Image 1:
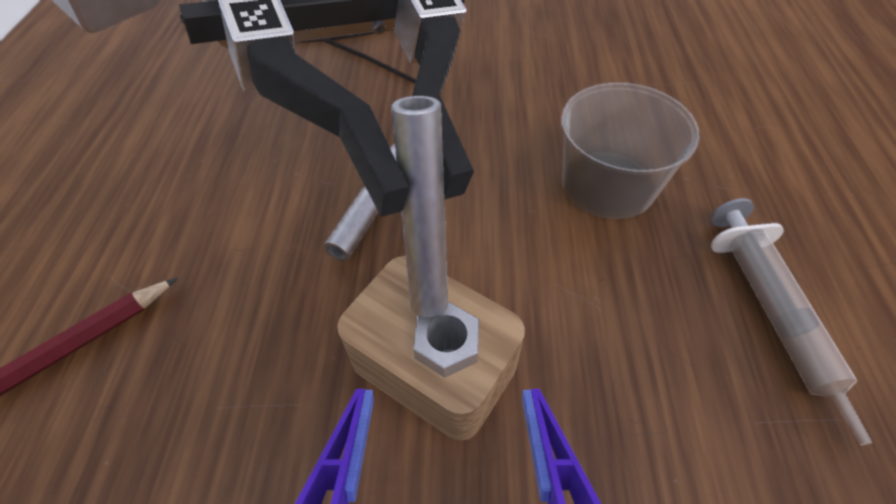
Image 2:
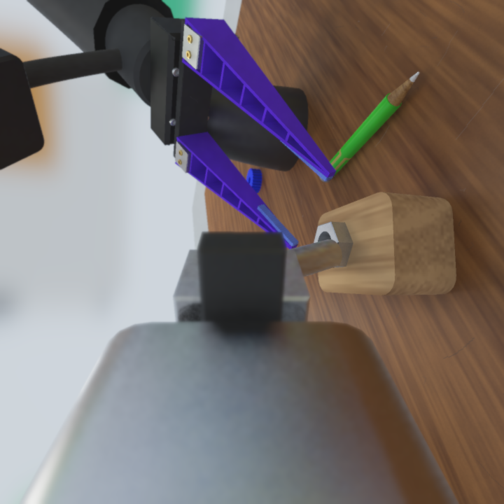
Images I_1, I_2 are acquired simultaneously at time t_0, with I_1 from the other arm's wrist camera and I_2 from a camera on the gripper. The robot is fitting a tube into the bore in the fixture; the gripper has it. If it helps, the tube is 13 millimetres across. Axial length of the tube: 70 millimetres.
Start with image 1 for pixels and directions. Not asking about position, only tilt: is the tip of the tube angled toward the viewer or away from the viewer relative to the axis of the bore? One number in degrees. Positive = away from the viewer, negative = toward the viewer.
-18
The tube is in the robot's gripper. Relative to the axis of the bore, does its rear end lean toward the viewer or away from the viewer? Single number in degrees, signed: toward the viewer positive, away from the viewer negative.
-18
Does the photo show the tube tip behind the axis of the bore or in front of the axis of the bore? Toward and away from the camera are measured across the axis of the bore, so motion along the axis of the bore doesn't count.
behind
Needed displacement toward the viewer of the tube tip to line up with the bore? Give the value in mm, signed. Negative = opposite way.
10.3
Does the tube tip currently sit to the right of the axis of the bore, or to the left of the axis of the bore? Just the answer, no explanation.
left
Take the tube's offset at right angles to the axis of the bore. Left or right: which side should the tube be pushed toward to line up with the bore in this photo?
right
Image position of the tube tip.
(429, 304)
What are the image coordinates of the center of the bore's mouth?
(446, 333)
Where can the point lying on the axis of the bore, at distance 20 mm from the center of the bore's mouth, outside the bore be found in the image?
(445, 303)
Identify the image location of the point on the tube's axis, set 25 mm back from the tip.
(425, 244)
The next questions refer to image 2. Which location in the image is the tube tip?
(331, 253)
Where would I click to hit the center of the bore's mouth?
(324, 245)
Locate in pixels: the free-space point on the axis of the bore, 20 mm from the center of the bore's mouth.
(286, 243)
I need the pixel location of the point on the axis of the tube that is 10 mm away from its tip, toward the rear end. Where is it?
(314, 257)
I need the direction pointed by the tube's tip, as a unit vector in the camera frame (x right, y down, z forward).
[0.85, -0.21, 0.48]
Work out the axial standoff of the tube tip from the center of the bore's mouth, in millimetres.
2.4
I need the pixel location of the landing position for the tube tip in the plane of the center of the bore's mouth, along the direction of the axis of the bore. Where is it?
(336, 253)
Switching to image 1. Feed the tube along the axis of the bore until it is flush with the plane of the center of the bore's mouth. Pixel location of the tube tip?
(429, 307)
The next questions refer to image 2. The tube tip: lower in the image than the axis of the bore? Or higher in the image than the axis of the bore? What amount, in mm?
3.7 mm lower
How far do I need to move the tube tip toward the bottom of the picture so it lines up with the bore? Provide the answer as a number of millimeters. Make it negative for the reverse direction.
-3.7
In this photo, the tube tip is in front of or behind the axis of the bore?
in front
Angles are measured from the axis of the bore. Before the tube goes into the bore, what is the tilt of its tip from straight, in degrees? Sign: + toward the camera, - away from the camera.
-13°
